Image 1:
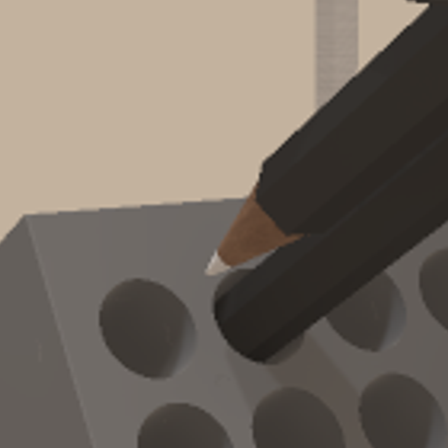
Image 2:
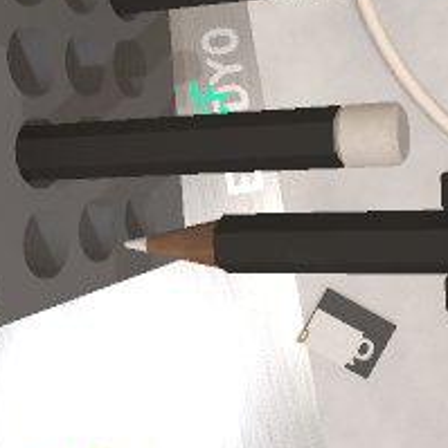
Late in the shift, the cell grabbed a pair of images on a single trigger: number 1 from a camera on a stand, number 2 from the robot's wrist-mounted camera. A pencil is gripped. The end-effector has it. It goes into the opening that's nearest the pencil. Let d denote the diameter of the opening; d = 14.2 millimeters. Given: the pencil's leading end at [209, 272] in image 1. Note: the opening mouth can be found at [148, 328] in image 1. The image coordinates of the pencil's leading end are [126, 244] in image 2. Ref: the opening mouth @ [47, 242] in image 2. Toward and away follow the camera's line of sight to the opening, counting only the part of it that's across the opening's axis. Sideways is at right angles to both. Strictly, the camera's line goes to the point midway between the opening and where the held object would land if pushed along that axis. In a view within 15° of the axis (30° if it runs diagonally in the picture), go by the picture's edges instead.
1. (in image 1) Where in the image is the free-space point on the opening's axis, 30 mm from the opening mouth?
[262, 228]

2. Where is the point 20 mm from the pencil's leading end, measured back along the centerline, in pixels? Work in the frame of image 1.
[292, 199]

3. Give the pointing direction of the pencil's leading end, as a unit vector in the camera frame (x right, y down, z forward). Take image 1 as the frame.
[-0.42, 0.38, 0.82]

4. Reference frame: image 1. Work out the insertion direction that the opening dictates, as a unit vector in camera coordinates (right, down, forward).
[-0.42, 0.38, 0.82]

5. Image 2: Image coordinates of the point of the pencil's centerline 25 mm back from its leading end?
[249, 243]

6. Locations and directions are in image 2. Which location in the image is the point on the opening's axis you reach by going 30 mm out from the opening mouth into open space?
[185, 241]

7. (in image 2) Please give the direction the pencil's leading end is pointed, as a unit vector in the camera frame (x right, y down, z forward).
[-0.94, 0.04, 0.34]

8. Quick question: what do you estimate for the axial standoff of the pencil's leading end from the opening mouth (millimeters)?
17.6

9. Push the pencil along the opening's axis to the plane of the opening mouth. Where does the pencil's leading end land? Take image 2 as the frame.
[47, 245]

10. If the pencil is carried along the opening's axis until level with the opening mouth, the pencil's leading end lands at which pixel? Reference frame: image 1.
[145, 328]

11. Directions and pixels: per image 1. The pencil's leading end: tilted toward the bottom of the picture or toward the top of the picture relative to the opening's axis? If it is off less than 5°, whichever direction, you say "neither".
neither
